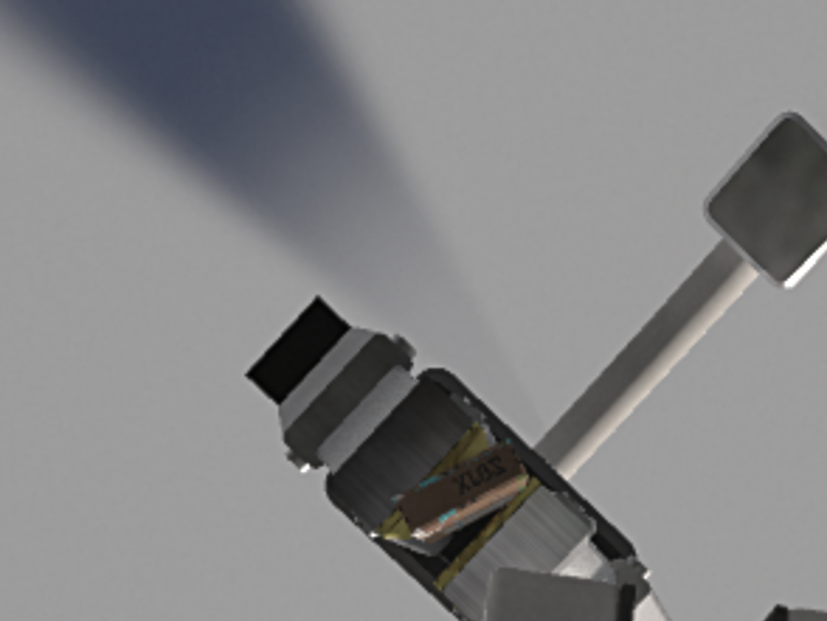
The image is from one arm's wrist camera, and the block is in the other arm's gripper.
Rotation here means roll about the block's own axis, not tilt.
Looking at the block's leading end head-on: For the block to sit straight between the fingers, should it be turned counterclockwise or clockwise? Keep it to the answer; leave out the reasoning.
counterclockwise

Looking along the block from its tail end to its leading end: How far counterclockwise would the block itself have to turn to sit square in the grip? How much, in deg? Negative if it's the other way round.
-19

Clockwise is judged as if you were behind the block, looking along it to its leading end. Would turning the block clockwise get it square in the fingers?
yes
